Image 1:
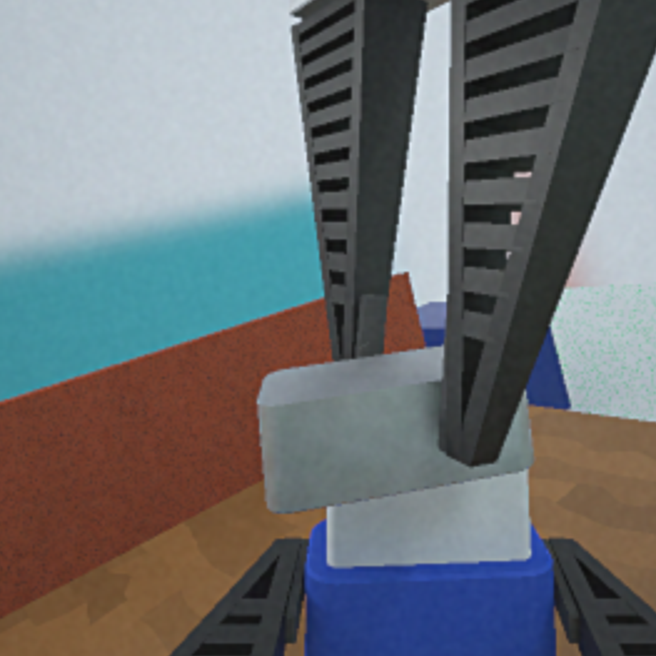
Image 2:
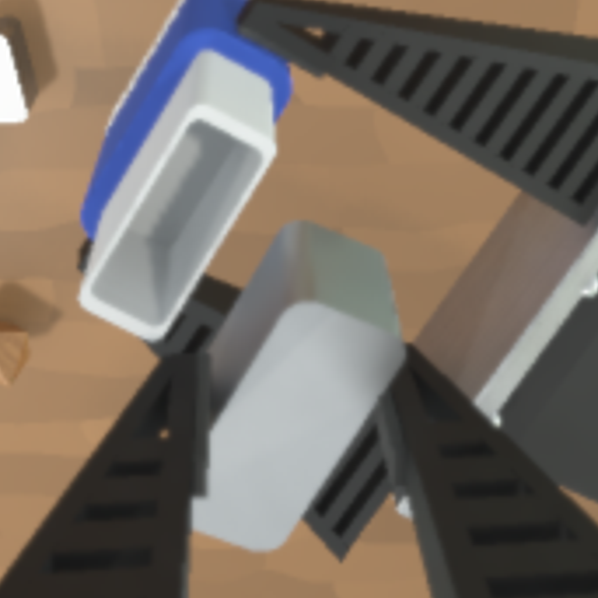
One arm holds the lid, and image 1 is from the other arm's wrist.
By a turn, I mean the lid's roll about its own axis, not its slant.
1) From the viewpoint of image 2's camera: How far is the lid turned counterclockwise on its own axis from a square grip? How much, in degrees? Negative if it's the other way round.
-27.1

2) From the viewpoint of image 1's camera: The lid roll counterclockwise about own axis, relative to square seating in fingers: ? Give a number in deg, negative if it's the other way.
-27.1
